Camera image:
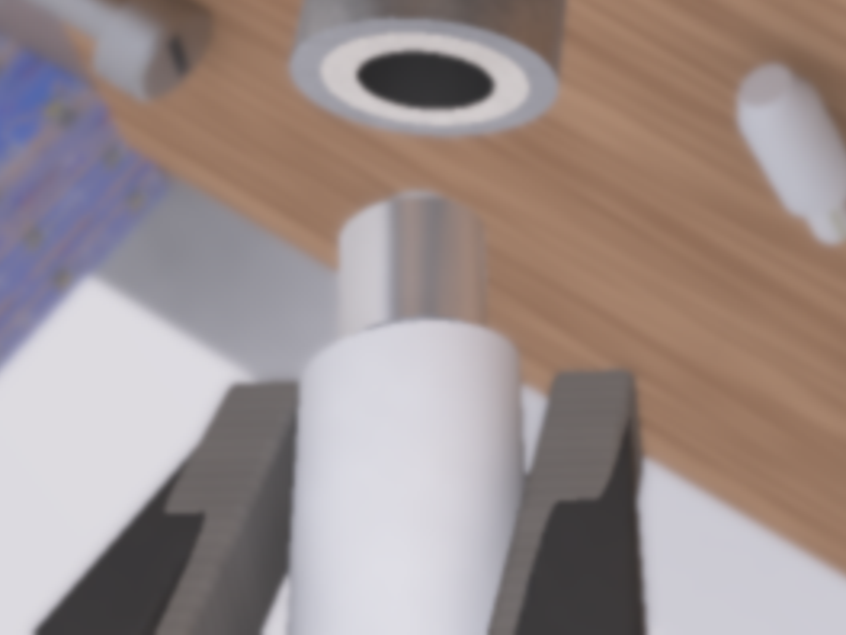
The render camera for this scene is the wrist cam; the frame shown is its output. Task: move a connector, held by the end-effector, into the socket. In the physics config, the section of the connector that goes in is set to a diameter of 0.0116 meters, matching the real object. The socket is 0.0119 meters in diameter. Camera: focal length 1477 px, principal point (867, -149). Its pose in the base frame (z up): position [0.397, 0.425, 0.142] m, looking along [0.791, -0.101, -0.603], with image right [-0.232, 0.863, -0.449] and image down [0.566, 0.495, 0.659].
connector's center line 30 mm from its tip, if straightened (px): (352, 614)
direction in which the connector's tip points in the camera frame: [-0.21, -0.70, 0.68]

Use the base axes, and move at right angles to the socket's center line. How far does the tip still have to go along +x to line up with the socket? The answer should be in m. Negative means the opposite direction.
-0.0024

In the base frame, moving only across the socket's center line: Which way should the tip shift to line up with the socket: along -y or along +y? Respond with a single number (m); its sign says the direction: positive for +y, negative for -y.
-0.0005
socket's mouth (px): (426, 81)
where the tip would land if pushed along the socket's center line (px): (432, 93)
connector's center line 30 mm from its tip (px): (411, 588)

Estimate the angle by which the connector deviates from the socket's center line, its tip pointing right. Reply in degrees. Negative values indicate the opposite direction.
-7.1

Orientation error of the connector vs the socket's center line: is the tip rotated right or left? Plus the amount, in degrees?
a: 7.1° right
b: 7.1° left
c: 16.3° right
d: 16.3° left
b

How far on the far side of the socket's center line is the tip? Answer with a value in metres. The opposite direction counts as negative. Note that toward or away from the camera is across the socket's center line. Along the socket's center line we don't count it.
0.0024

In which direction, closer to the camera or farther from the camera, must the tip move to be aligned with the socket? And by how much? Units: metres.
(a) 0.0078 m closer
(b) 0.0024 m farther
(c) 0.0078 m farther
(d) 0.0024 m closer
d
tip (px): (413, 217)
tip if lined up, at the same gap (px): (406, 206)

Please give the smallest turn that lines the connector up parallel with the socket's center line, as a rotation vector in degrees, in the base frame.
[8, 10, -5]

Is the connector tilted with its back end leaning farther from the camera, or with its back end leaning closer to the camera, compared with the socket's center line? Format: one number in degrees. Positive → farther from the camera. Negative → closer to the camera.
-11.6

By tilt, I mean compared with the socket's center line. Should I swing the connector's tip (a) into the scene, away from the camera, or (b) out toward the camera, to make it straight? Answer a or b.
b

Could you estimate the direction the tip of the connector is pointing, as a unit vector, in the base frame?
[0.19, -0.59, -0.78]
